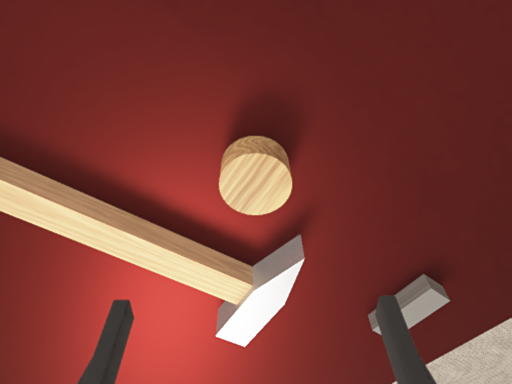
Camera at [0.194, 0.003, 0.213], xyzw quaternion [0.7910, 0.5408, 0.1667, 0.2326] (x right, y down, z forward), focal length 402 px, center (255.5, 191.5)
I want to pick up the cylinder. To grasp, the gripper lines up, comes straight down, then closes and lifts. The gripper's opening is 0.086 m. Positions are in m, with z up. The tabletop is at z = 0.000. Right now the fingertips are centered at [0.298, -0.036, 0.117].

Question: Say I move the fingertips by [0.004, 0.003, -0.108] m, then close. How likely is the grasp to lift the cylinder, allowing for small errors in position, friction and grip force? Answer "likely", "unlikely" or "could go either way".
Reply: likely
